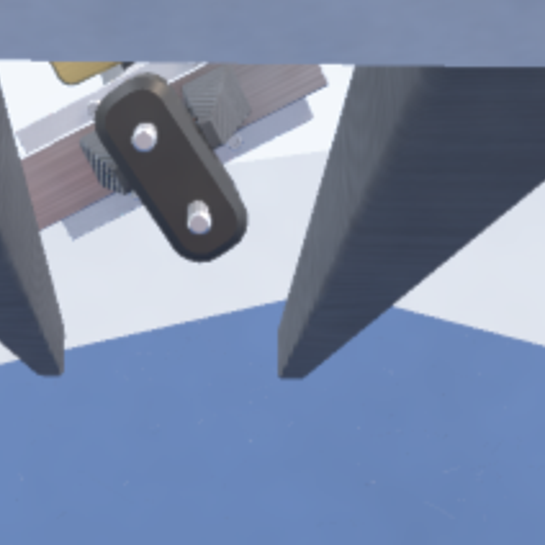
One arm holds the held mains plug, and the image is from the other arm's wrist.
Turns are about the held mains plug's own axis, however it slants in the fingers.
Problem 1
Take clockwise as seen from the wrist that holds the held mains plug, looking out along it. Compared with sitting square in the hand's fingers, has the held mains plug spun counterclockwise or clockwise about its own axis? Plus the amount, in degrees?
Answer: clockwise, 7°
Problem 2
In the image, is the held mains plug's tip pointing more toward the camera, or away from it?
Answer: toward
